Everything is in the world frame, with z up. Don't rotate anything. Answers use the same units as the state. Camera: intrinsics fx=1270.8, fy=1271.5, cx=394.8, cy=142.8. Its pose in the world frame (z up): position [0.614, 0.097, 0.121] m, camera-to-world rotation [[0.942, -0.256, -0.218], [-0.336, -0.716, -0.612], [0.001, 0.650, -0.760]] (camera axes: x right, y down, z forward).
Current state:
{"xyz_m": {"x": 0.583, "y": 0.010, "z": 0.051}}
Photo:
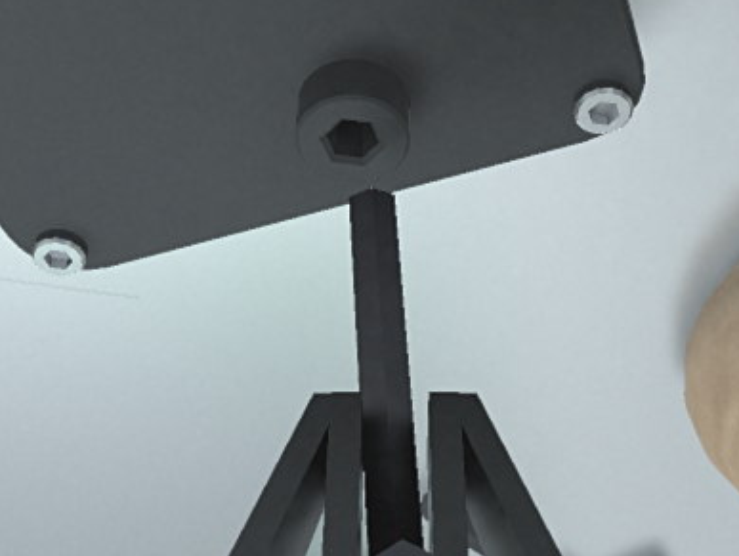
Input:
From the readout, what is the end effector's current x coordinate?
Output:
0.583 m
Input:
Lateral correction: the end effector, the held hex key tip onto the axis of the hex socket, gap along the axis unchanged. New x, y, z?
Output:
{"x": 0.581, "y": 0.012, "z": 0.051}
